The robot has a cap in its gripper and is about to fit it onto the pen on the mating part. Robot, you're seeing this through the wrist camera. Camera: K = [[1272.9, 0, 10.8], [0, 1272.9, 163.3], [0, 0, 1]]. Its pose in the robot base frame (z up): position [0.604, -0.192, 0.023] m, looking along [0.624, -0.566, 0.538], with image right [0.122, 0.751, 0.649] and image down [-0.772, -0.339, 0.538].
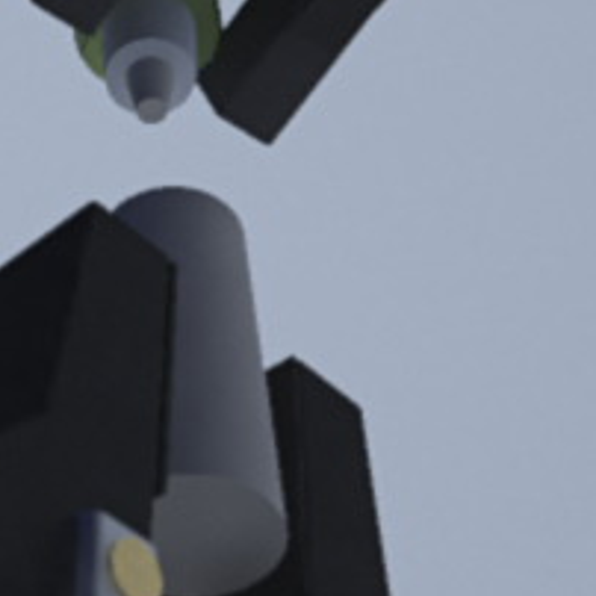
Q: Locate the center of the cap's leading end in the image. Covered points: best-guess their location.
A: (170, 243)
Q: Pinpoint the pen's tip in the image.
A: (152, 111)
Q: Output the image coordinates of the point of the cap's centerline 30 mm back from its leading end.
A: (185, 465)
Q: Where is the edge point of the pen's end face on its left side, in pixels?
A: (136, 112)
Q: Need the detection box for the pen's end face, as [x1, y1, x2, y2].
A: [136, 98, 167, 124]
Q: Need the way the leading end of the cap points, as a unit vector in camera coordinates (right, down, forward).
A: [0.06, -0.58, 0.82]
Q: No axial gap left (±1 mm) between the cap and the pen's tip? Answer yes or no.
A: no
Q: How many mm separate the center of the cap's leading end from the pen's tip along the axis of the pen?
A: 27.2 mm
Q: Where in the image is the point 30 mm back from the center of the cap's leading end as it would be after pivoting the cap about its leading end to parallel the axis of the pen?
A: (185, 465)
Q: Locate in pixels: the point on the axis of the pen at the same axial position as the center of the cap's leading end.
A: (159, 252)
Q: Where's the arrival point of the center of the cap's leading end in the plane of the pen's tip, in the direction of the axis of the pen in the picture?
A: (161, 103)
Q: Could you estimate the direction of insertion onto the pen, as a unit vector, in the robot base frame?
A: [0.96, -0.22, 0.17]
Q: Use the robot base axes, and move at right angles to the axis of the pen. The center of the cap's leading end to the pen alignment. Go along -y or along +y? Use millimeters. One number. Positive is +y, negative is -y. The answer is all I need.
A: -1.6
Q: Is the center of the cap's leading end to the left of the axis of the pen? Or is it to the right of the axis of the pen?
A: right
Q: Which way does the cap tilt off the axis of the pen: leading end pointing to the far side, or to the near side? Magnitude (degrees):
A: 0°
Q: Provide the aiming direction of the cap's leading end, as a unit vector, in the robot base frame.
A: [0.96, -0.22, 0.17]
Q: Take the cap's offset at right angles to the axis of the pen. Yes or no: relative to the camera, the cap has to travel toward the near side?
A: No
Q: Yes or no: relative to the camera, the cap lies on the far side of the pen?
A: No
